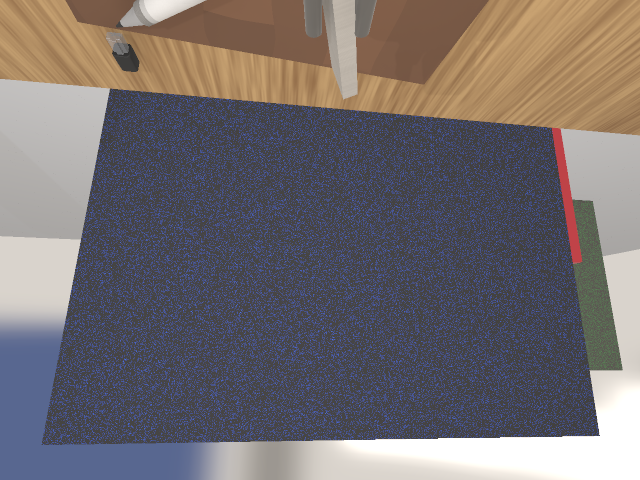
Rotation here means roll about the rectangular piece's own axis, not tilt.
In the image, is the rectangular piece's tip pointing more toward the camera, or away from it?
Away
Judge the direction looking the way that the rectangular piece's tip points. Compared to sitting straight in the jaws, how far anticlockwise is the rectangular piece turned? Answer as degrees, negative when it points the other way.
17.4
